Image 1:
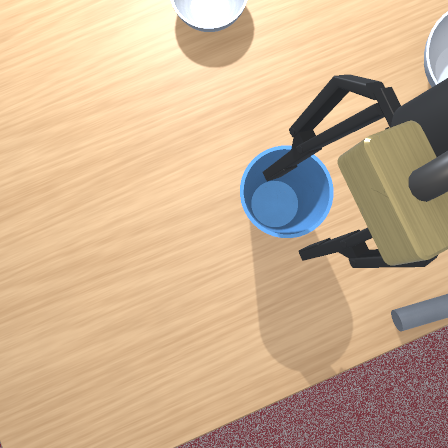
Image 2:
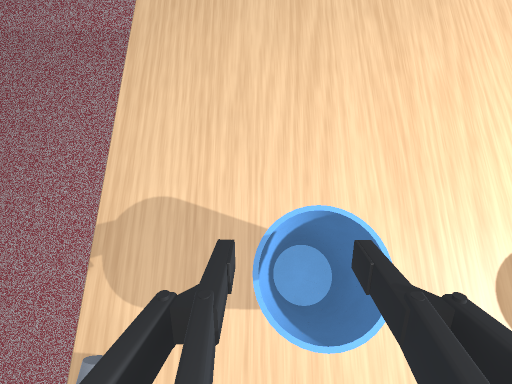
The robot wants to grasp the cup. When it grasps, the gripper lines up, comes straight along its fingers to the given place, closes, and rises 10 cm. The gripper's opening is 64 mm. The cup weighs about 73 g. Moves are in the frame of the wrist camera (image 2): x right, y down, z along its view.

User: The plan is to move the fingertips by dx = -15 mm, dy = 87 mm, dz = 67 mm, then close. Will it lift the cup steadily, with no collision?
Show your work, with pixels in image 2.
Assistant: Open fingertips: [222, 343] and [303, 344]
Their height above the table: 21 mm
Way in: clear.
Between the pads: nothing. They close 15 mm to the side of it.
Answer: No

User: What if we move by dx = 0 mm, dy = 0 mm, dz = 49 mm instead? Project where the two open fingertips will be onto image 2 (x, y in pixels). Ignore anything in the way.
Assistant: [240, 238] and [328, 238]

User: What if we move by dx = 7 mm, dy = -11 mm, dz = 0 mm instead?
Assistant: [248, 232] and [366, 233]
